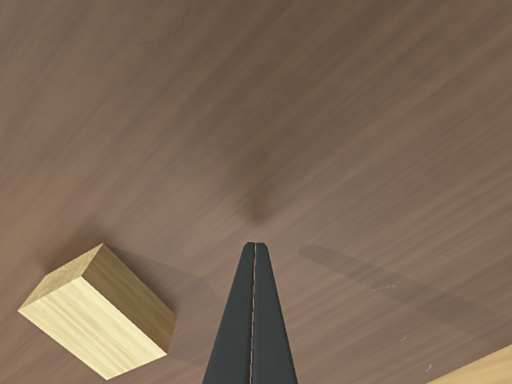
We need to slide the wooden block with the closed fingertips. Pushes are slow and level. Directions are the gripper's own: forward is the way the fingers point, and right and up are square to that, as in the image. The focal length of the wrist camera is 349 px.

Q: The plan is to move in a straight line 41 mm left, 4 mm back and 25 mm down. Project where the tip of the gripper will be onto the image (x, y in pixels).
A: [122, 306]

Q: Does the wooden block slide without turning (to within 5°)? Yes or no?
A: Yes
